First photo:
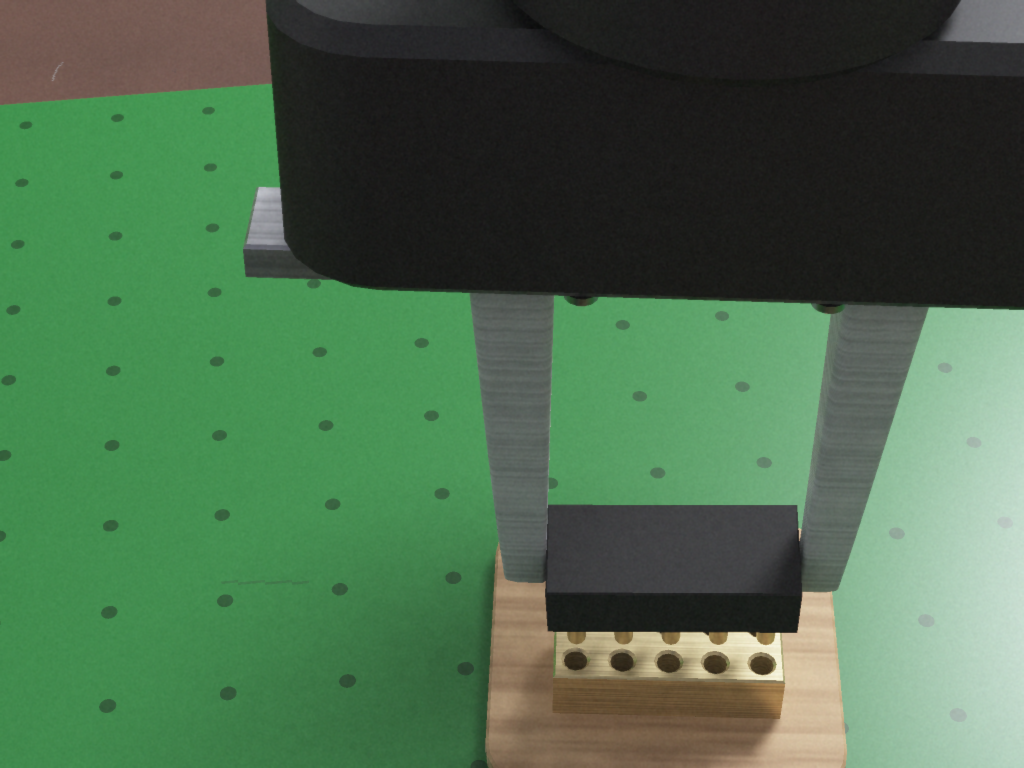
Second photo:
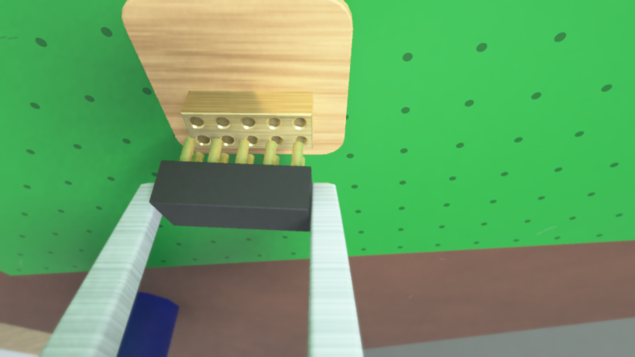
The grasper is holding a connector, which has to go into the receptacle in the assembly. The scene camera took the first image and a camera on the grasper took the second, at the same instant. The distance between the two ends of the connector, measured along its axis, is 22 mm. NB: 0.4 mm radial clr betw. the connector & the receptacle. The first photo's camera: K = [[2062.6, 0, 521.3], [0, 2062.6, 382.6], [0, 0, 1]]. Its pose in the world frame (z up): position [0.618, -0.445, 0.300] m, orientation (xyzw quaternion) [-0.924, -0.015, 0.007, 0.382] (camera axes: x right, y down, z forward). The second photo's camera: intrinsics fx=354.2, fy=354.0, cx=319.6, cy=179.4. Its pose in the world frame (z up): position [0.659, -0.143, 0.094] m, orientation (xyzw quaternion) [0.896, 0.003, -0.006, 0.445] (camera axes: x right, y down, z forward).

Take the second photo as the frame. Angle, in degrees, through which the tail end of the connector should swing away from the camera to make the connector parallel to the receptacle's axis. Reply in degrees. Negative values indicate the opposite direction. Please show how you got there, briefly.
If it were straight, the connector would be seen about 49° from end-on
It's seen about 59° from end-on
Its tail end leans 59 - 49 = 10° away from the camera, so its leading end points towards the camera
So: -10
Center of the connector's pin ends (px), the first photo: (670, 615)
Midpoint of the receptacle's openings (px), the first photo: (668, 642)
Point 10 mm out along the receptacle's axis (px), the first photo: (671, 606)
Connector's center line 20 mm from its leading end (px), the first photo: (672, 556)
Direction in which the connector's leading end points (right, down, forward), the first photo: [0.04, 0.58, 0.82]
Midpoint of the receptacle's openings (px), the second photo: (250, 132)
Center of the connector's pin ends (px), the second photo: (246, 149)
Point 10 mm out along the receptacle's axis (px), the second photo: (245, 156)
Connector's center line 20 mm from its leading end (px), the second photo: (236, 210)
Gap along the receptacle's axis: 7.4 mm
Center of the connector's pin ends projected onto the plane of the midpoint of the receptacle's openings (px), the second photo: (250, 132)
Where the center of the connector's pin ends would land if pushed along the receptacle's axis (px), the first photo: (668, 642)
